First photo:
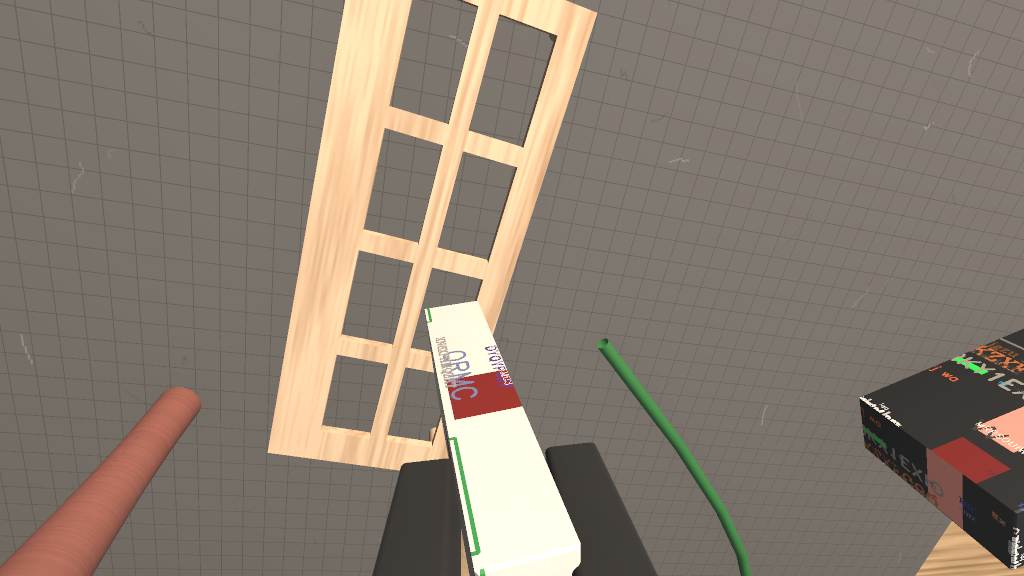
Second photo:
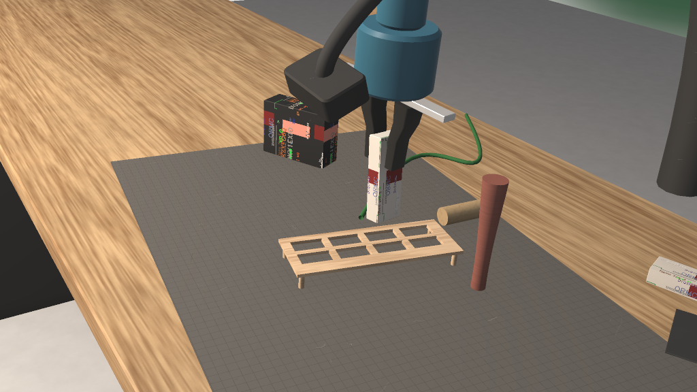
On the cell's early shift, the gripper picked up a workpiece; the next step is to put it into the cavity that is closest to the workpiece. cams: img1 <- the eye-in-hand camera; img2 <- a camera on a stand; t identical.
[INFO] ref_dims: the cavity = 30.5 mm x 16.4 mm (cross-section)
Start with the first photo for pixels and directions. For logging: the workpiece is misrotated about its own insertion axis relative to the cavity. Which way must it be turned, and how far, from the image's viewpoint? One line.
clockwise 21 degrees

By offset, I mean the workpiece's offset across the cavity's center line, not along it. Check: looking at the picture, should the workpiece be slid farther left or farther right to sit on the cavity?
Farther left

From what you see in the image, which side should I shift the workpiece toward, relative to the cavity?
The left

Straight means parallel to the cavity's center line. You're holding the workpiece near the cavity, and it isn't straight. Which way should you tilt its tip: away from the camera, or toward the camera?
away

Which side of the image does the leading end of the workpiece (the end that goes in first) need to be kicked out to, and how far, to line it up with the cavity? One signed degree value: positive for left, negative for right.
-5°

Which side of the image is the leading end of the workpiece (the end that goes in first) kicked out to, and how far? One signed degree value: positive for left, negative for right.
5°

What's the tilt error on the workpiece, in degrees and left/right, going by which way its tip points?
5° left

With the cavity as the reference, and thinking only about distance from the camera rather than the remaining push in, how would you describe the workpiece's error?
Further from the camera than the target

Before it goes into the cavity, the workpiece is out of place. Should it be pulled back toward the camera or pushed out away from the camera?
Pulled back

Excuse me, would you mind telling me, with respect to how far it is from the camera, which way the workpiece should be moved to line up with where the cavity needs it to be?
Nearer the camera
